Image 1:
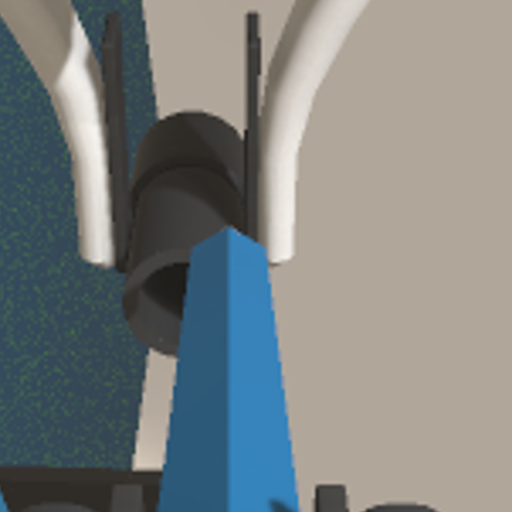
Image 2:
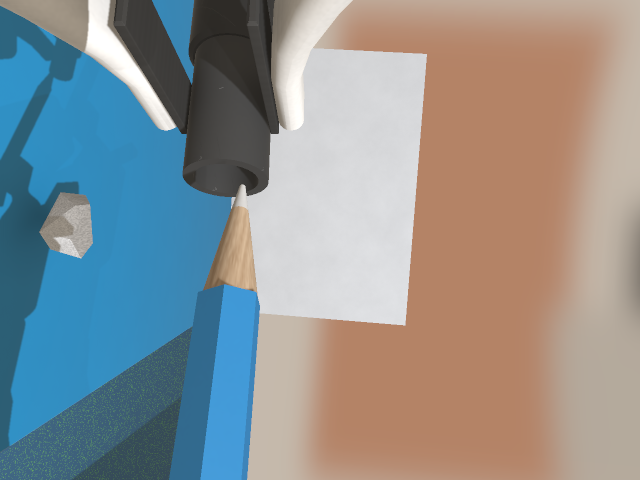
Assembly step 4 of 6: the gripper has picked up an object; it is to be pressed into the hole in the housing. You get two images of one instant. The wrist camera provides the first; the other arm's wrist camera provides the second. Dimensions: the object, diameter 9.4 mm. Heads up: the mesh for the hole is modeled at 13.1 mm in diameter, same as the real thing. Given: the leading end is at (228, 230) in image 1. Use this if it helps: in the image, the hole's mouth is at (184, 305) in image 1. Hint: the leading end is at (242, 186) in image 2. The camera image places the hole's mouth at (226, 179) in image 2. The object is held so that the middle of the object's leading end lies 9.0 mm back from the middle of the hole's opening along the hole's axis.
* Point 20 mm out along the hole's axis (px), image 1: (179, 381)
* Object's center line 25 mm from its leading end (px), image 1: (228, 278)
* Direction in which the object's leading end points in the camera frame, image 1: [0.00, -0.35, 0.94]
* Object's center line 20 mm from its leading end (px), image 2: (230, 295)
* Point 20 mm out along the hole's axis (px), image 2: (219, 274)
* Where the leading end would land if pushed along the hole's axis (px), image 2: (245, 138)
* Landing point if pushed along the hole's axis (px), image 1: (228, 200)
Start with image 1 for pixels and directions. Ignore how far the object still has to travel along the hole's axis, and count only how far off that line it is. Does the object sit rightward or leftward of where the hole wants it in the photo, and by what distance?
Rightward, 5.6 mm
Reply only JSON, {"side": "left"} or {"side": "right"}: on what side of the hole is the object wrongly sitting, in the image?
{"side": "right"}
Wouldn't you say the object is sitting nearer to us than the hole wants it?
Yes
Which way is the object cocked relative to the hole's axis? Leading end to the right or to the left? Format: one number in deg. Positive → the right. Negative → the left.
1
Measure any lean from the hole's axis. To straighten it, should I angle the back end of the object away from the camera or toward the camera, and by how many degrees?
Away from the camera, 13 degrees
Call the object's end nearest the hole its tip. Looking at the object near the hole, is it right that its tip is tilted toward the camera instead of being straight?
No
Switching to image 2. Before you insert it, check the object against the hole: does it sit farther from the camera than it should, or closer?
Closer
